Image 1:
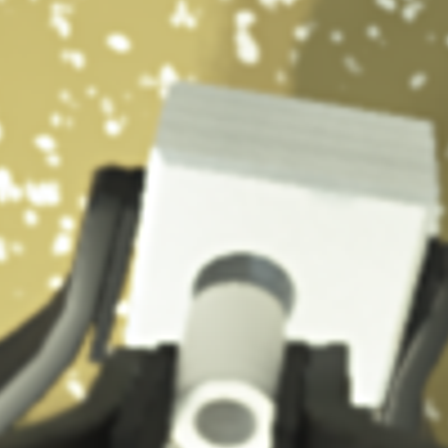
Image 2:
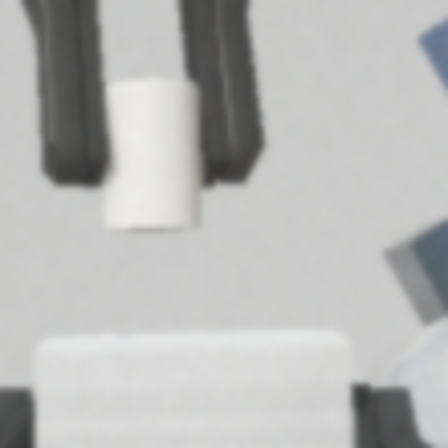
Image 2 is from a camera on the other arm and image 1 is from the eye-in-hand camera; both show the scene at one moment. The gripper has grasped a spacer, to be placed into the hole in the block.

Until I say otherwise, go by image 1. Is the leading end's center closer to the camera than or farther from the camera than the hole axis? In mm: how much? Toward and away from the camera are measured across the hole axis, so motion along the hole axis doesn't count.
Closer, 3.9 mm
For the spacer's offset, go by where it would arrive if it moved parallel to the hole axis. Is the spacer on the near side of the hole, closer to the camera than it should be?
Yes
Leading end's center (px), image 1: (235, 325)
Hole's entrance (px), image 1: (243, 296)
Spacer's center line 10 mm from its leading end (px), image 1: (228, 391)
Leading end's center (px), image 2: (153, 229)
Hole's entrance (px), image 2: (162, 333)
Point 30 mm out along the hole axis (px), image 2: (157, 32)
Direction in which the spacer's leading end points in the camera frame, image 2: [0.03, 1.00, 0.06]
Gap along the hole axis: 10.5 mm
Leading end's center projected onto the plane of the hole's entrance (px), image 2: (155, 333)
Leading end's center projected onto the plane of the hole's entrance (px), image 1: (242, 263)
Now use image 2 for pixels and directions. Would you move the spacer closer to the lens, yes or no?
Yes
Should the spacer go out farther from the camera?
No
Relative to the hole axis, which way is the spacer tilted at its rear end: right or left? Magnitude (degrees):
Left, 0.3°
